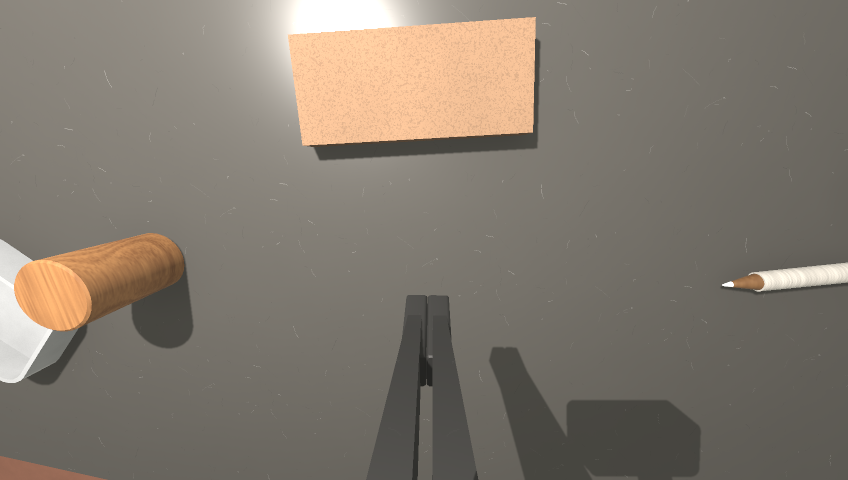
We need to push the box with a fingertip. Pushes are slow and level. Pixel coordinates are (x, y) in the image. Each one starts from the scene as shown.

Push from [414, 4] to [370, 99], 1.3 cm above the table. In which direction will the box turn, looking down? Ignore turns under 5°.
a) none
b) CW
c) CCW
c

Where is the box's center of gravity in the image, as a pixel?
[414, 88]

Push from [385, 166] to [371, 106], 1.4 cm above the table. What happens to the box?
It slides, and turns clockwise by about 20° (seen from above).

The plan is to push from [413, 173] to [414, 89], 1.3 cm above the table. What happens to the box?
It slides along with almost no turn.
